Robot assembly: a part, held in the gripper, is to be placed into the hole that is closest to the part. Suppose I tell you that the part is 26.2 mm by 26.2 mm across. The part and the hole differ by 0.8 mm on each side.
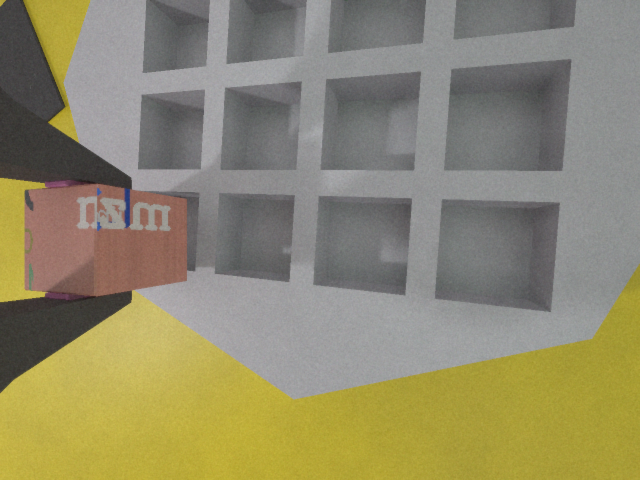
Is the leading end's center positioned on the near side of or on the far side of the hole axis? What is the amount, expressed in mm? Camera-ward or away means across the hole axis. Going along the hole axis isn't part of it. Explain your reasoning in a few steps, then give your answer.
Leading end at [156, 239], hole at [165, 229]
Gap along the axis ≈ 8.0 mm
Pushed straight in, it lands at [173, 239]
Its miss has a component of 8.9 px to the near side
Scale that way ≈ 2.27 px/mm
Offset = 8.9 / 2.27 = 3.9 mm
=> 3.9 mm to the near side
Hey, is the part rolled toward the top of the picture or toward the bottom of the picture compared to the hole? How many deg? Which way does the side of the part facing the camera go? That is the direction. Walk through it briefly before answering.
Across its leading end, its midline runs from [156, 277] to [156, 202]
Matched to the hole, that would run from [154, 277] to [158, 202]
So it's rolled about 4° toward the top of the picture
=> 4° up
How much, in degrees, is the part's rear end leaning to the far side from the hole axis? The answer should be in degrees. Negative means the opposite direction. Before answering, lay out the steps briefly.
If it were straight, the part would be seen about 44° from end-on
It's seen about 47° from end-on
Its rear end leans 47 - 44 = 3° to the far side, so its leading end points to the near side
=> +3
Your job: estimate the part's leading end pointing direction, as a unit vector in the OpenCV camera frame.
[0.33, 0.00, 0.95]
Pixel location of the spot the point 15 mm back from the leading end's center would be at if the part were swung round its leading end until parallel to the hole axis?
[114, 240]
